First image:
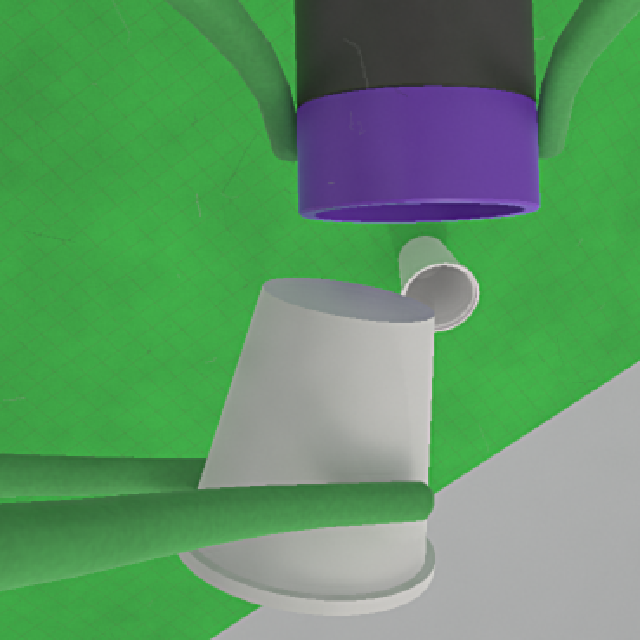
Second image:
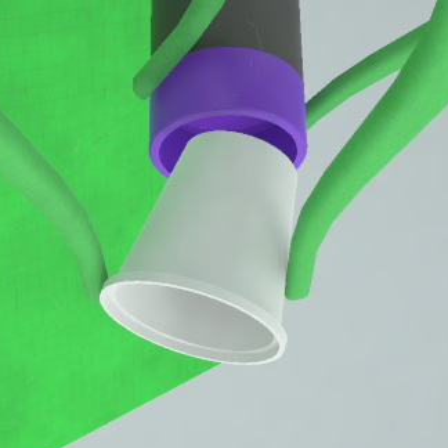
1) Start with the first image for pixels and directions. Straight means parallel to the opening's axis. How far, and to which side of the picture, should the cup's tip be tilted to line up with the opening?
11° to the left
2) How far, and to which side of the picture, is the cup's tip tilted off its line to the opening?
11° to the right
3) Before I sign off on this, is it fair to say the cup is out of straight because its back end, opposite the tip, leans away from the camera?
Yes
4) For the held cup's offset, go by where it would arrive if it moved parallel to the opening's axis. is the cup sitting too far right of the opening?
no
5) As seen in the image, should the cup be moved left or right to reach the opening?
Right
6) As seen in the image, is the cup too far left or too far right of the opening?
Too far left
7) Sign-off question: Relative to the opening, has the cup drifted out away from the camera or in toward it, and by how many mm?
In toward the camera, 12.8 mm
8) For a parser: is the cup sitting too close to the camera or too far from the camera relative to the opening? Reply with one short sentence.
It is too close to the camera.
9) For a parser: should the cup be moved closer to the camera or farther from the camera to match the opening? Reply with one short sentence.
It should be moved farther from the camera.
